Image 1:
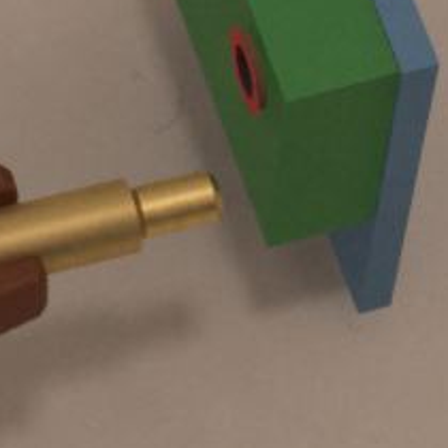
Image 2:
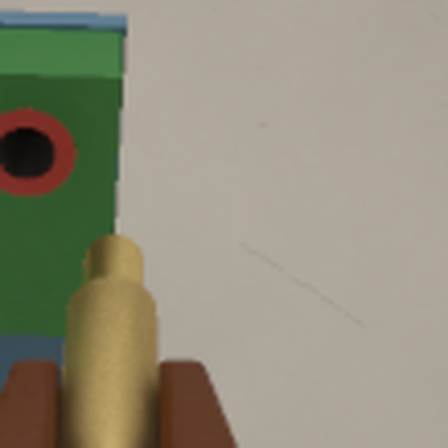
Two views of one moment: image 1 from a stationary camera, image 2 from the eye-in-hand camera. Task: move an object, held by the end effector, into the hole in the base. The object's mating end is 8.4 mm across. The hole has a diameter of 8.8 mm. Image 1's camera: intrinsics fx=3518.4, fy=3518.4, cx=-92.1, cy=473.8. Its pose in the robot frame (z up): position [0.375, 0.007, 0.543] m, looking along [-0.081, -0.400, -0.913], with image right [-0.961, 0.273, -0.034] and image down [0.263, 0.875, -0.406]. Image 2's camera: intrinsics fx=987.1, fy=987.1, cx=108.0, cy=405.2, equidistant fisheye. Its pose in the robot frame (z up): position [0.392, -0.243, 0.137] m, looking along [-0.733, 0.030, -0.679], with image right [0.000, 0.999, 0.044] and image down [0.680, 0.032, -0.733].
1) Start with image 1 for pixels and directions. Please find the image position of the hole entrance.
x=244, y=71
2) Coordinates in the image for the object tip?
x=217, y=193
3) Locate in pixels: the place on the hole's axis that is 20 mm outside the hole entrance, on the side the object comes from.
x=121, y=104
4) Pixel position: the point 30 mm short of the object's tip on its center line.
x=32, y=239
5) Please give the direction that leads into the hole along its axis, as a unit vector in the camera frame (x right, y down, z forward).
[0.96, -0.26, 0.08]
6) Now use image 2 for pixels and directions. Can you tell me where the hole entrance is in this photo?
x=25, y=153
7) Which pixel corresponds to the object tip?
x=114, y=254
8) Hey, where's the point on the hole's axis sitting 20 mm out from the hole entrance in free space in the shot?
x=15, y=227
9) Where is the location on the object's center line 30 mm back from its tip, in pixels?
x=109, y=392
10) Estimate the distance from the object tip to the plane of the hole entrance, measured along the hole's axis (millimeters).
8.1 mm
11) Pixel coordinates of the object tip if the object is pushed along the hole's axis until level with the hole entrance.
x=114, y=224
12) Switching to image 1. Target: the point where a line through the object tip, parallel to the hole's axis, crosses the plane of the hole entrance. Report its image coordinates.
x=267, y=180
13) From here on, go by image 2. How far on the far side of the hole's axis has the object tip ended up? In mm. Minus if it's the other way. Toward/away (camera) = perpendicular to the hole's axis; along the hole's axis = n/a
11.3
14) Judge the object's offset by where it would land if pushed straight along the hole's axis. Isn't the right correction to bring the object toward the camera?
Yes
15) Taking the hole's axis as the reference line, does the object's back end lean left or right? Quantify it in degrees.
Left, 1°
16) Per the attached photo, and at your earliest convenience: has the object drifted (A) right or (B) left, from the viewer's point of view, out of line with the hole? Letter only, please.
A
